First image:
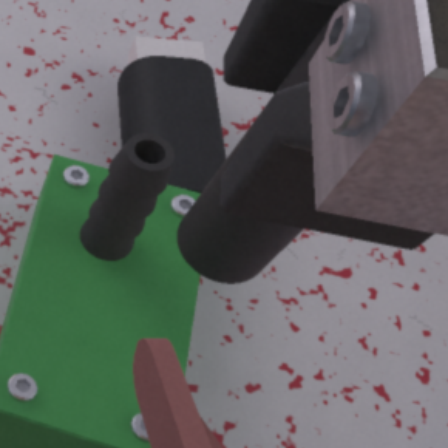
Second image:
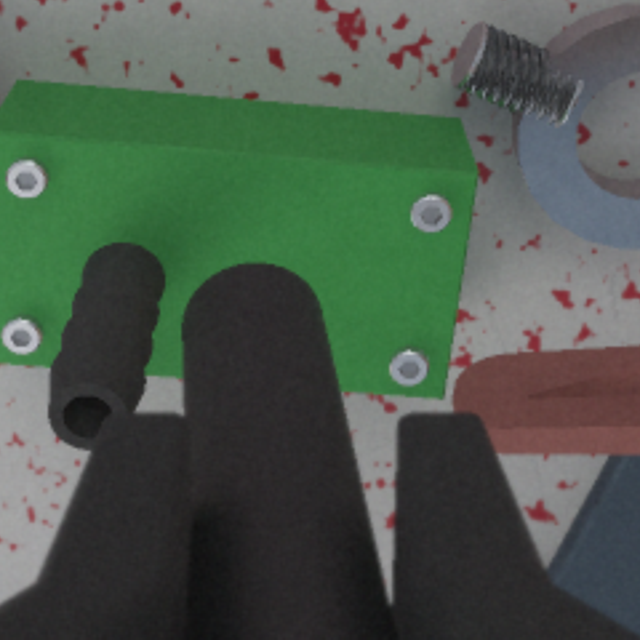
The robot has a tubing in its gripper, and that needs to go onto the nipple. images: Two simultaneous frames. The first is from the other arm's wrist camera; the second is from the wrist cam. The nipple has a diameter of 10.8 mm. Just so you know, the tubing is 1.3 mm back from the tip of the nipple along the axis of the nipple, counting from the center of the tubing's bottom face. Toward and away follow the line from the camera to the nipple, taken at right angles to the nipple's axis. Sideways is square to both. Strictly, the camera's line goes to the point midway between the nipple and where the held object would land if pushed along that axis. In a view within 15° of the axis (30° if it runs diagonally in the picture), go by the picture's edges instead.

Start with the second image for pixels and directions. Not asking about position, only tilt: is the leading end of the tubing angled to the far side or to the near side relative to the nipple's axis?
far side
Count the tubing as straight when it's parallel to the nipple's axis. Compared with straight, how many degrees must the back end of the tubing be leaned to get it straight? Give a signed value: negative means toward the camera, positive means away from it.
+2°
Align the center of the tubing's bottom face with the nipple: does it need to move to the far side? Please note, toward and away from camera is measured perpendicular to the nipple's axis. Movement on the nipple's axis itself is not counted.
yes
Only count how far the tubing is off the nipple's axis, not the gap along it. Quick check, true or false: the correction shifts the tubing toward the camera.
False
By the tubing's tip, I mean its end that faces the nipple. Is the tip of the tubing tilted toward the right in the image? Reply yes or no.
no
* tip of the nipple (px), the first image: [149, 151]
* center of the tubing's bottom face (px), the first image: [221, 244]
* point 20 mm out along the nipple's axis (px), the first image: [189, 72]
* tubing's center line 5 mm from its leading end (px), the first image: [233, 229]
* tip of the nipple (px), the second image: [88, 417]
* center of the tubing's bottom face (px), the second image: [252, 324]
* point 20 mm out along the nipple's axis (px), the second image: [51, 556]
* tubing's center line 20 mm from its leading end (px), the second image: [268, 450]
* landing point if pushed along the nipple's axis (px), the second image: [253, 317]
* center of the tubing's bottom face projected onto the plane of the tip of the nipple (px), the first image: [218, 248]
